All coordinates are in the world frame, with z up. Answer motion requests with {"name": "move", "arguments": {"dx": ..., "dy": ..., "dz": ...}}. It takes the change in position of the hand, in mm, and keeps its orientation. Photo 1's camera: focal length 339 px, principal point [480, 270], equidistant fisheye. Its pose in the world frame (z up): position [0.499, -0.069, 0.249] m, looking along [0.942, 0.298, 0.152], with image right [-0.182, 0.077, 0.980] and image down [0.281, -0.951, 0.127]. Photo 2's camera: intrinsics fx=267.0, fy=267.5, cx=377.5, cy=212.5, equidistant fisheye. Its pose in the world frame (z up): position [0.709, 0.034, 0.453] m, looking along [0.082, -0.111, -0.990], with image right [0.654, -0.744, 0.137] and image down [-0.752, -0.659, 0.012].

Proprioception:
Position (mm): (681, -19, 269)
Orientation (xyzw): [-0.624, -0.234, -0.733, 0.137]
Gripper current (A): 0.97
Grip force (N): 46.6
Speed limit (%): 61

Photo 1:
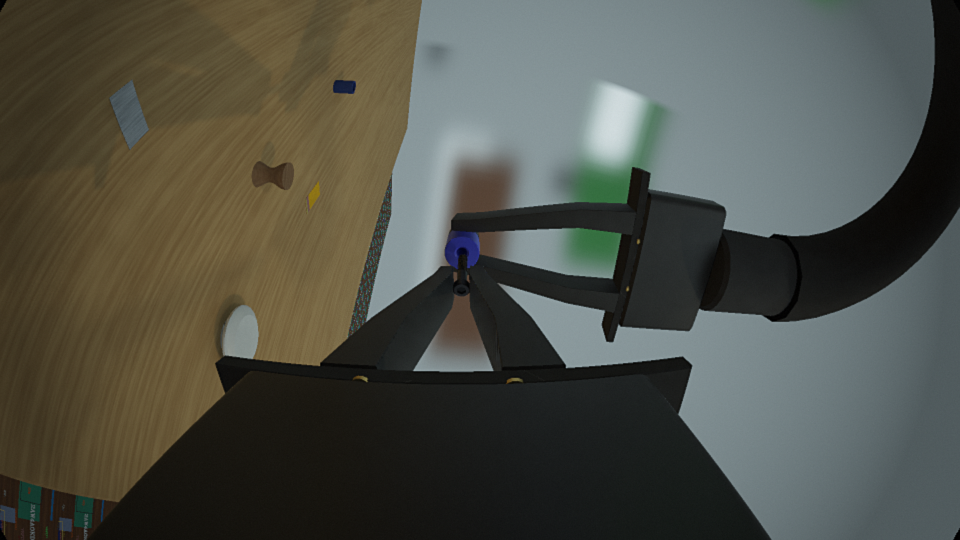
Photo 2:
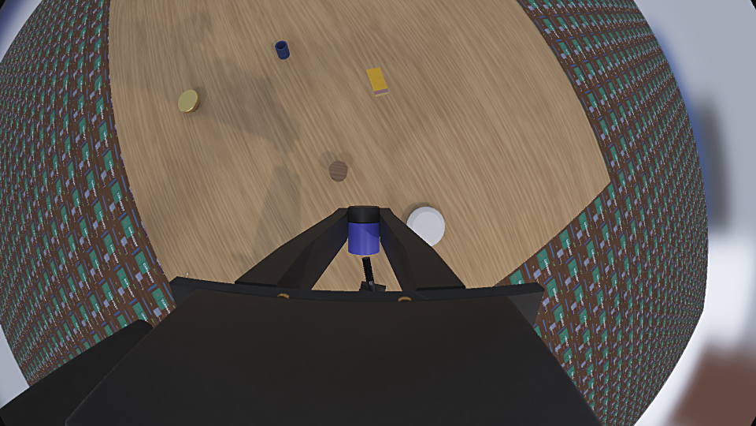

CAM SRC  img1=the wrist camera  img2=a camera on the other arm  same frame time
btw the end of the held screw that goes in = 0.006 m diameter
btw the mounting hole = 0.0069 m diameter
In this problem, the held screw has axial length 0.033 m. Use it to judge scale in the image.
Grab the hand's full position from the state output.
(681, -19, 269)
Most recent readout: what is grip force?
46.6 N
